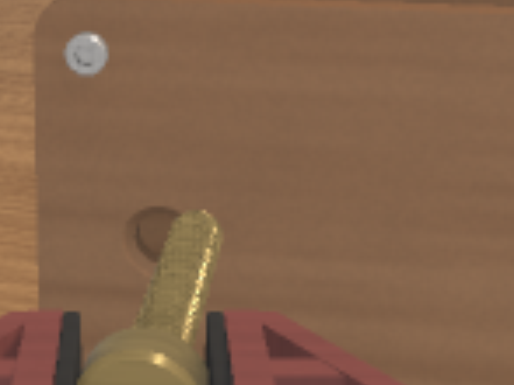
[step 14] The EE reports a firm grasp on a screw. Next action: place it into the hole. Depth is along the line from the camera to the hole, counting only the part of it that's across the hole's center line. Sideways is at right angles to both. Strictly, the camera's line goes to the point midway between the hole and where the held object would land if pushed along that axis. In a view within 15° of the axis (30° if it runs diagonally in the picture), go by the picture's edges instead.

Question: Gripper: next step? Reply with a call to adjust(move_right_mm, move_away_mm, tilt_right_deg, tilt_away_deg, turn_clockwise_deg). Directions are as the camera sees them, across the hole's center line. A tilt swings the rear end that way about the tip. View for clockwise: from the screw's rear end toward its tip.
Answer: adjust(-2.9, 6.7, -2, 1, 0)

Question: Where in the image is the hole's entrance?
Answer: [159, 242]

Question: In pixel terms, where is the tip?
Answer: [196, 234]

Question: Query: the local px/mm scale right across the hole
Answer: 10.0

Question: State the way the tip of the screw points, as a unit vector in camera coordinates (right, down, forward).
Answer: [0.15, -0.26, 0.95]

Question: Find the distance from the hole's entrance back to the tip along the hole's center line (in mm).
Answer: 10.2

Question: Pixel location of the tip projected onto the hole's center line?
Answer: [141, 281]

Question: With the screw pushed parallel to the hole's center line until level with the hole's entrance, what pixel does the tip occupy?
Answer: [212, 197]
